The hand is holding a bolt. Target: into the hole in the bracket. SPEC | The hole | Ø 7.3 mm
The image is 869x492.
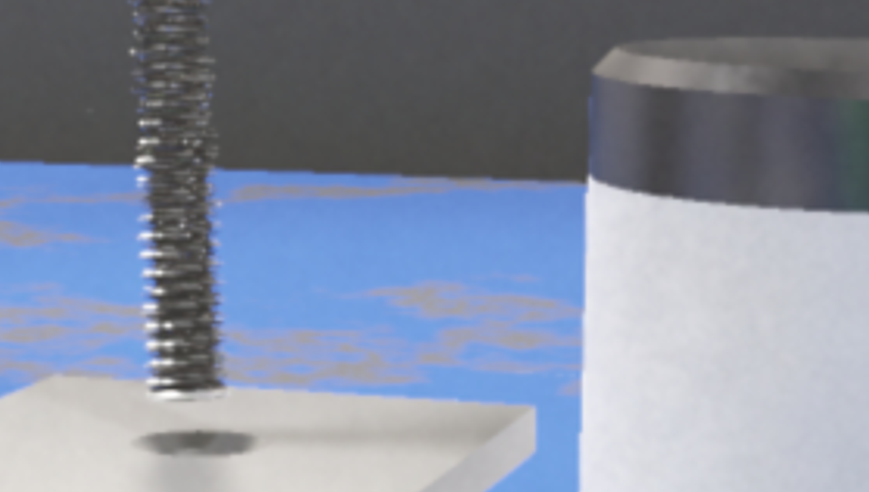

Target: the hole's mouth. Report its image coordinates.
(200, 443)
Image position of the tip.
(188, 397)
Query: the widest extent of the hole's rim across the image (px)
107 px
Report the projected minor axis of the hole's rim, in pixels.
20 px
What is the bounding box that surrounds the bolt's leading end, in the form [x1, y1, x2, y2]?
[146, 393, 230, 402]
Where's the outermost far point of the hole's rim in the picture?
(200, 433)
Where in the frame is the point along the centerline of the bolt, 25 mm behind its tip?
(171, 36)
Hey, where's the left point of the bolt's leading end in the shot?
(146, 399)
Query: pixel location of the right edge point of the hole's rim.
(253, 443)
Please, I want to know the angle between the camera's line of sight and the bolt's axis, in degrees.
85°
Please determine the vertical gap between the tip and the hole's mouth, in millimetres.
3 mm
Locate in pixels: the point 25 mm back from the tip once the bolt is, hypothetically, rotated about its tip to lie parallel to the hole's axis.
(191, 36)
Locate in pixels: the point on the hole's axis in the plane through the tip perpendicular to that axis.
(200, 405)
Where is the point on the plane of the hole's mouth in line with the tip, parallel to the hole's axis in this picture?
(188, 434)
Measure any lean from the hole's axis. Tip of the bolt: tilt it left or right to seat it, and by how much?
Left by 3°
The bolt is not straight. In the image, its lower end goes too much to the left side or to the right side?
right
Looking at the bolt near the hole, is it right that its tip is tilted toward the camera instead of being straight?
Yes
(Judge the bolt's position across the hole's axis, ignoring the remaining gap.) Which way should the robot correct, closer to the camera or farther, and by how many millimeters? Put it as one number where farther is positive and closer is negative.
-3 mm
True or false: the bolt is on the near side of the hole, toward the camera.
False
